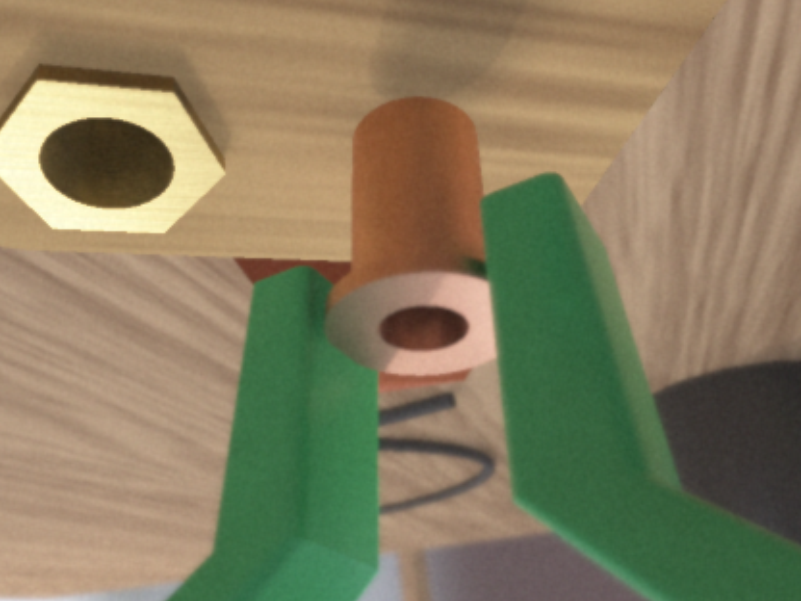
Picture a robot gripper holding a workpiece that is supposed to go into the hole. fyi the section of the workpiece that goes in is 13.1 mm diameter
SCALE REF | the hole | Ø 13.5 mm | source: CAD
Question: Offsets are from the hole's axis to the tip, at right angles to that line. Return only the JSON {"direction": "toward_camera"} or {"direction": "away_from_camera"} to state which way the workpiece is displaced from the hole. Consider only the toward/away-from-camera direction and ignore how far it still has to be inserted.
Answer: {"direction": "toward_camera"}
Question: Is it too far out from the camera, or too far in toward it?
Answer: Too far in toward the camera, 1.8 mm.
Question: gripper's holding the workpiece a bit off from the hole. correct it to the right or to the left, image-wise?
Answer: to the left
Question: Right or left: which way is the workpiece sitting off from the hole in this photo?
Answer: right
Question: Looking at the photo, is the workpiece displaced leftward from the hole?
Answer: No
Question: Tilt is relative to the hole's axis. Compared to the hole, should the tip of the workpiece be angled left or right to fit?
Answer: Left.
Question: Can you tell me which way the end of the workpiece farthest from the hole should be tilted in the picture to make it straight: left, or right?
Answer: Right
